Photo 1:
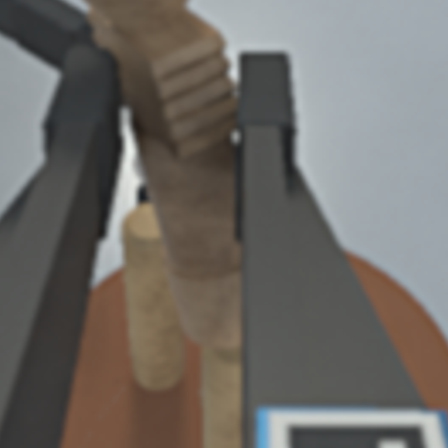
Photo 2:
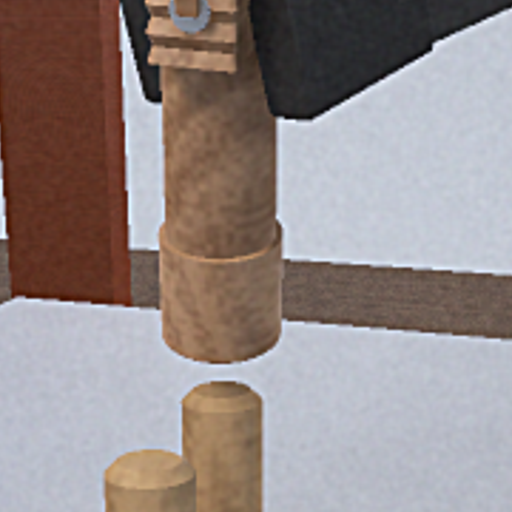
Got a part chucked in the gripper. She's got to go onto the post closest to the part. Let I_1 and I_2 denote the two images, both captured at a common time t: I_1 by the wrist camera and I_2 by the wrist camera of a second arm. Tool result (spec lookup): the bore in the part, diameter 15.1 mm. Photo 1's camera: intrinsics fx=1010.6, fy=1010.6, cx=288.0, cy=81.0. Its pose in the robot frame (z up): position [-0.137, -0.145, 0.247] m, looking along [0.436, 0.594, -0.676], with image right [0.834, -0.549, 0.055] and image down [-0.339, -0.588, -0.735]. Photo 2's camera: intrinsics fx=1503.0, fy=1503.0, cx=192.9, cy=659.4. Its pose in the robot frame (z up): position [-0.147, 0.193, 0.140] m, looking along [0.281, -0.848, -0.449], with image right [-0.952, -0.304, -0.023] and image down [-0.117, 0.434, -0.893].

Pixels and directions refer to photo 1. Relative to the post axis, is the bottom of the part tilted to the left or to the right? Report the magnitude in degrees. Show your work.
Bottom at [230, 311]
50 mm back along its center line: [175, 107]
If it were straight, that would be at [235, 136]
The difference has a component of 62.9 px to the left
At about 5.89 px/mm, that's 62.9 / 5.89 = 10.7 mm
Its rear end leans asin(10.7 / 50) = 12° that way, so its bottom points to the right
So: 12° right
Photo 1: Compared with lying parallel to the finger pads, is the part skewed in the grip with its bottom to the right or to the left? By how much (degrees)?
12° right
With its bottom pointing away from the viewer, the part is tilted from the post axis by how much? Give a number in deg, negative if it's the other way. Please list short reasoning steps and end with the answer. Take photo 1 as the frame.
If it were straight, the part would be seen about 35° from end-on
It's seen about 46° from end-on
Its rear end leans 46 - 35 = 11° away from the viewer, so its bottom points toward the viewer
So: -11
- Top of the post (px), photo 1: [236, 344]
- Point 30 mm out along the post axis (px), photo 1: [239, 254]
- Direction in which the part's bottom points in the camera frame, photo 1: [0.16, 0.83, 0.53]
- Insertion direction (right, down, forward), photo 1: [-0.05, 0.73, 0.68]
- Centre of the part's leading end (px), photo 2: [221, 333]
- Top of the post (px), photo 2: [221, 389]
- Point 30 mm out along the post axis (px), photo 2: [219, 209]
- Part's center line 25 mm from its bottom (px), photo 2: [220, 192]
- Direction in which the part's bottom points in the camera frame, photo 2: [0.02, 0.74, 0.68]
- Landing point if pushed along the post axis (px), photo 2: [222, 392]
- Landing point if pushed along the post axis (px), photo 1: [230, 339]
